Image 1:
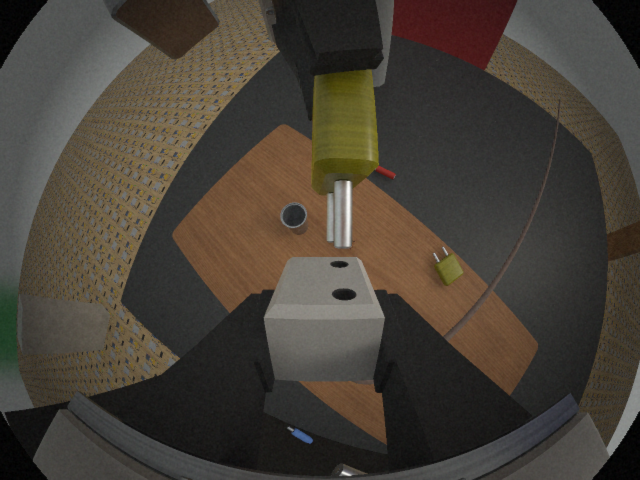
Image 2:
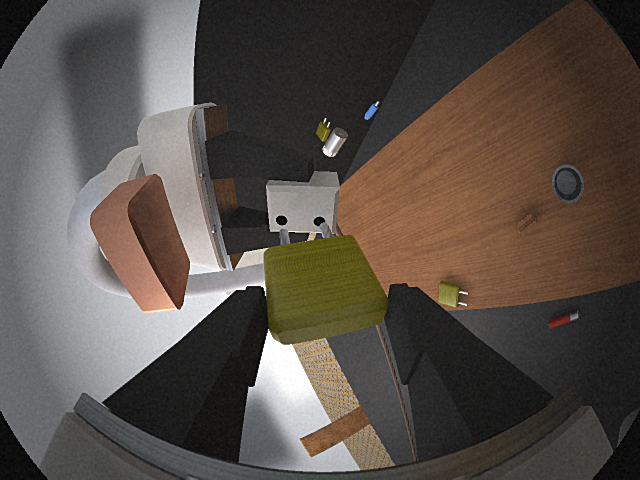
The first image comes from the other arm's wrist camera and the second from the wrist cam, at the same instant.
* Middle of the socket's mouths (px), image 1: (341, 277)
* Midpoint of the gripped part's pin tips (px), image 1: (337, 244)
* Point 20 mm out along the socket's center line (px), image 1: (343, 204)
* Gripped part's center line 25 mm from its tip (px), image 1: (337, 154)
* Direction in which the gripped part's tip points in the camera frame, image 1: [-0.01, 1.00, 0.06]
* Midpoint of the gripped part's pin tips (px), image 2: (303, 228)
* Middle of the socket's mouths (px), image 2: (300, 221)
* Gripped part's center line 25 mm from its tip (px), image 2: (314, 265)
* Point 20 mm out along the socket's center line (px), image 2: (297, 245)
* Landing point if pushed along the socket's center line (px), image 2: (304, 219)
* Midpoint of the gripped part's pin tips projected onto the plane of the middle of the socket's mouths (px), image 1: (336, 273)
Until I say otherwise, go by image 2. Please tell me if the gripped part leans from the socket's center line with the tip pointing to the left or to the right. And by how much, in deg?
13° left
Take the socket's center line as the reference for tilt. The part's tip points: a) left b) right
a
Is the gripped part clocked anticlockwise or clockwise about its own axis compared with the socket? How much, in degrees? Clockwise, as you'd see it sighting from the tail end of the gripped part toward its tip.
4° anticlockwise
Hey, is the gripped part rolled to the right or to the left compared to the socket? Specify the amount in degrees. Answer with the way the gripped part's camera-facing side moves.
4° left
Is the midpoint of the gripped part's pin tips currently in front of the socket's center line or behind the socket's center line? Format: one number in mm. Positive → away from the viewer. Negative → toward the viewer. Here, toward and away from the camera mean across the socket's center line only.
-1.4
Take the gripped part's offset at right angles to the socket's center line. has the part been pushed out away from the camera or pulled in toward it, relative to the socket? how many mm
pulled in toward the camera, 1.4 mm
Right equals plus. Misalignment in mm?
1.9 mm
